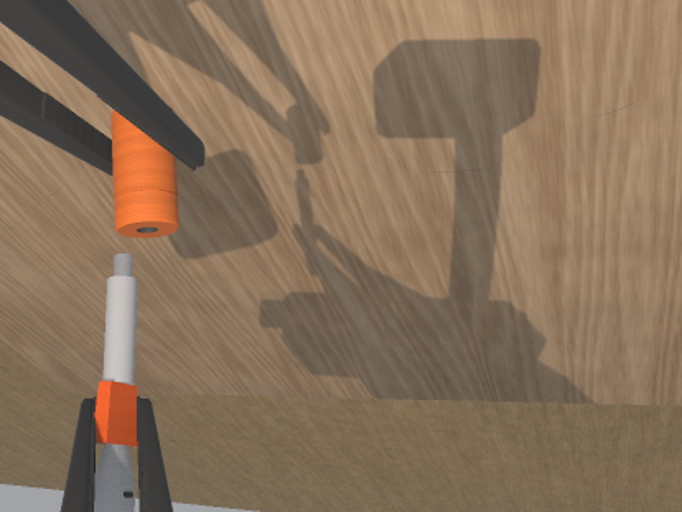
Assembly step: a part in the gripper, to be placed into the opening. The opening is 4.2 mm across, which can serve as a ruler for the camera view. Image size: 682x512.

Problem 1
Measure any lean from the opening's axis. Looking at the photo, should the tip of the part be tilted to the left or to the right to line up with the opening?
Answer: To the left.

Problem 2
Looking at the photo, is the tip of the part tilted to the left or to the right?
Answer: To the right.

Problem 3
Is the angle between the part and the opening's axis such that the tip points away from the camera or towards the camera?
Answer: away

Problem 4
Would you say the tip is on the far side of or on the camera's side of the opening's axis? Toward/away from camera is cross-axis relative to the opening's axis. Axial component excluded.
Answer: far side

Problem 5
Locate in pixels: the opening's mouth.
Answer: [147, 230]

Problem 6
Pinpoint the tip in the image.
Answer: [123, 256]

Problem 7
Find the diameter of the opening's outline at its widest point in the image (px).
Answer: 22

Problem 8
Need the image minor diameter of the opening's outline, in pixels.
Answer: 6

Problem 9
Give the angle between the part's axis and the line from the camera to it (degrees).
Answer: 72.6

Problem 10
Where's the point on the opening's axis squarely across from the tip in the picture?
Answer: [148, 251]

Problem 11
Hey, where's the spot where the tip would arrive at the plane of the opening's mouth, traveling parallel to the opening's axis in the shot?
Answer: [122, 234]
